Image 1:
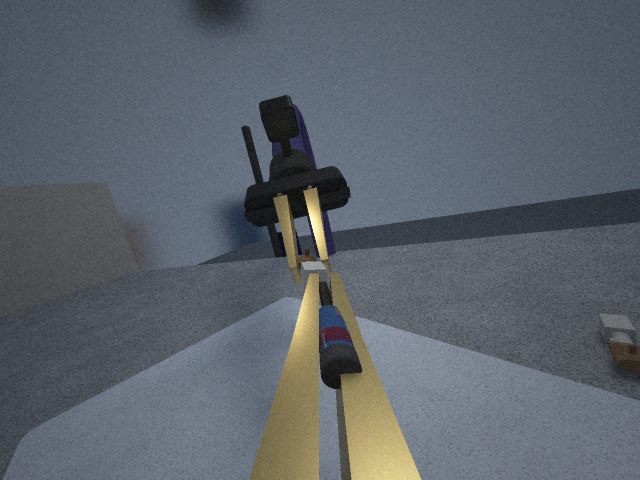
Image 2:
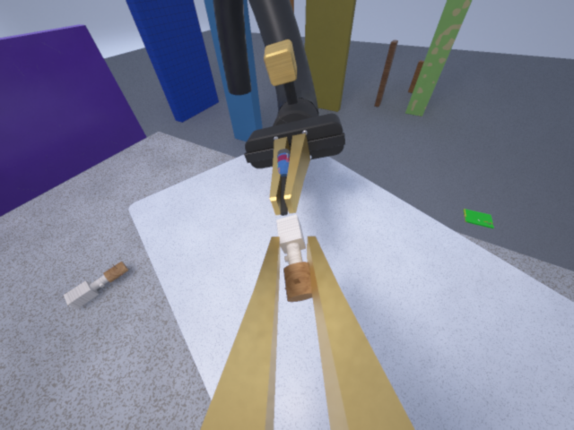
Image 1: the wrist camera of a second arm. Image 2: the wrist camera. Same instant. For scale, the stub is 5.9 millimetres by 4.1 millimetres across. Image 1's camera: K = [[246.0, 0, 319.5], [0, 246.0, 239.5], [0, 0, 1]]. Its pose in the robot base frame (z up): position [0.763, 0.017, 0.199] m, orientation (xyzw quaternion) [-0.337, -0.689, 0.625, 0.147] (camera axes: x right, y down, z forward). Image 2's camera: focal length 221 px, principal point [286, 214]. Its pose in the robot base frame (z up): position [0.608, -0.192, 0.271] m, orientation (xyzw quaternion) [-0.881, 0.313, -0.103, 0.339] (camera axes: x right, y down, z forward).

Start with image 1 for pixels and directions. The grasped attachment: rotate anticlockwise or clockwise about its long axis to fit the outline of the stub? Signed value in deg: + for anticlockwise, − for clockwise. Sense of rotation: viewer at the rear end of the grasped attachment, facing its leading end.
-2
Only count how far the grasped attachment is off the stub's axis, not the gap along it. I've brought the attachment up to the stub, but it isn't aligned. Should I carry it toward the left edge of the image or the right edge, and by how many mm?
The right edge, 3.7 mm
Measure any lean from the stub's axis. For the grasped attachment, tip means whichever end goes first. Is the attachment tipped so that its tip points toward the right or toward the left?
Its tip points toward the right.
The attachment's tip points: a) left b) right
b
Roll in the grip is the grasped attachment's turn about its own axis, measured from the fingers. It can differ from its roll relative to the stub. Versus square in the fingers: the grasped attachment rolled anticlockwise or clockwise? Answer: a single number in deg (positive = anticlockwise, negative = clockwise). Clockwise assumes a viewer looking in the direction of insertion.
15
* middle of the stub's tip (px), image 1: [322, 284]
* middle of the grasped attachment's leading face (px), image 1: [315, 279]
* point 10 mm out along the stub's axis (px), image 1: [321, 279]
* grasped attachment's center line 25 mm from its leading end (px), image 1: [310, 269]
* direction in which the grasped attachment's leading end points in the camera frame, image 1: [0.18, 0.16, -0.97]
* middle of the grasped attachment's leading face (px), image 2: [288, 222]
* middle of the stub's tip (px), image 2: [283, 213]
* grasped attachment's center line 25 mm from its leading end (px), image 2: [293, 251]
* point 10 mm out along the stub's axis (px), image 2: [283, 224]
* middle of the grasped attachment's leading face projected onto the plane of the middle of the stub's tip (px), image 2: [288, 212]
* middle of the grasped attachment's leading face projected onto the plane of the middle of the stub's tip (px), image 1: [316, 284]
